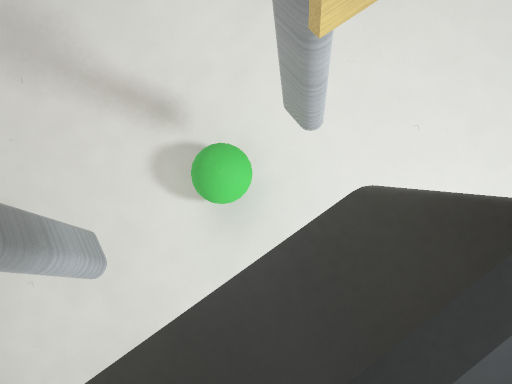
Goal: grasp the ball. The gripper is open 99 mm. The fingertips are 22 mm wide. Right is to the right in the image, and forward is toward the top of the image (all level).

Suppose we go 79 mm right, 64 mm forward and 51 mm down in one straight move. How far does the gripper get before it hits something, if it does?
About 62 mm
